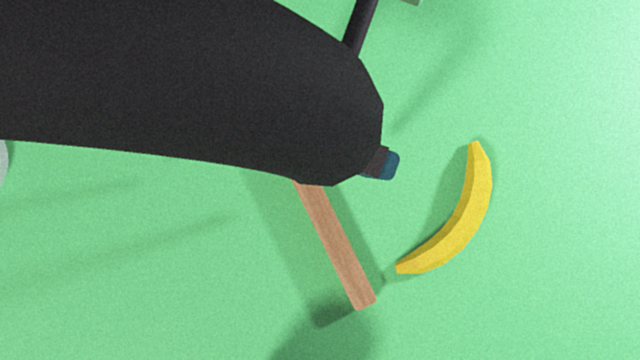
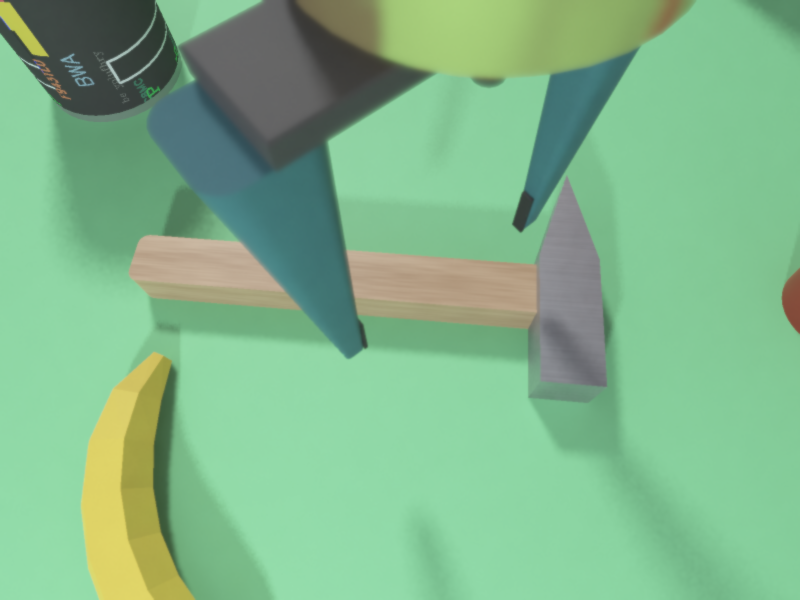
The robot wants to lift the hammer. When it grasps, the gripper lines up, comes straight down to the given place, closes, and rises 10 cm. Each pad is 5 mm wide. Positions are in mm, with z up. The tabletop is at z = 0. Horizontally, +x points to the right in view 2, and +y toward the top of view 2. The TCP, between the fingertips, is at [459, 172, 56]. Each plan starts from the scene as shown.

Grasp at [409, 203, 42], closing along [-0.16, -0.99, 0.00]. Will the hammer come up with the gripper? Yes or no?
No

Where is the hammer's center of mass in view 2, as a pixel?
[537, 301]

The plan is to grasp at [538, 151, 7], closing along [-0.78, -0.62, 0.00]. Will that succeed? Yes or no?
No
